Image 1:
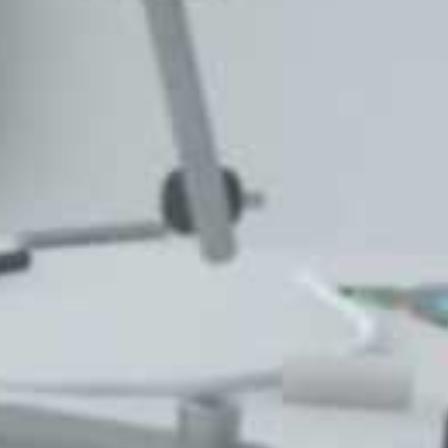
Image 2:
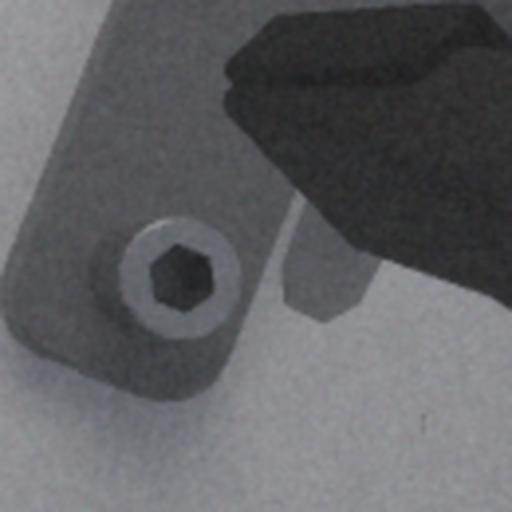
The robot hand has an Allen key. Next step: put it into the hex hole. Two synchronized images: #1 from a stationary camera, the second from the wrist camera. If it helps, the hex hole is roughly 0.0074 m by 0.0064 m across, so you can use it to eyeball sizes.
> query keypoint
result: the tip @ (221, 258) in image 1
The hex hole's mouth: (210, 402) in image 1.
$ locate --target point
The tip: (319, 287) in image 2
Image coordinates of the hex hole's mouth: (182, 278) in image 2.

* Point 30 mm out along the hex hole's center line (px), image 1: (225, 247)
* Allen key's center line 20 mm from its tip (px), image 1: (199, 163)
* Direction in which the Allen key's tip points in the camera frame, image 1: [0.29, 0.79, 0.54]
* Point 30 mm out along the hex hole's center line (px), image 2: (319, 294)
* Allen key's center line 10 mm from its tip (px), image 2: (332, 257)
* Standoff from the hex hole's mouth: 27.8 mm
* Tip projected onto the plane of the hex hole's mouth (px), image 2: (192, 273)
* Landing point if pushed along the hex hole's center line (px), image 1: (207, 400)
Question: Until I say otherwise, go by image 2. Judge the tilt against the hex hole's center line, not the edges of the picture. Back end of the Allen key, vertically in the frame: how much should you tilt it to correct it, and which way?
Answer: 15°, down
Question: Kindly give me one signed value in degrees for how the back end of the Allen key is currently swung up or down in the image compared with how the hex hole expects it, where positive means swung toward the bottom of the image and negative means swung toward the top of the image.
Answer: -15°
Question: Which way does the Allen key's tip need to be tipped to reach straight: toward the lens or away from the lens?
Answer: Toward the lens, by 20°.
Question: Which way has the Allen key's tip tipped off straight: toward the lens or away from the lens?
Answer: Away from the lens, by 20°.
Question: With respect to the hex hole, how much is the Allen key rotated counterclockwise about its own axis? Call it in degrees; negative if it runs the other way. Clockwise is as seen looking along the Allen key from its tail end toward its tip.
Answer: -7
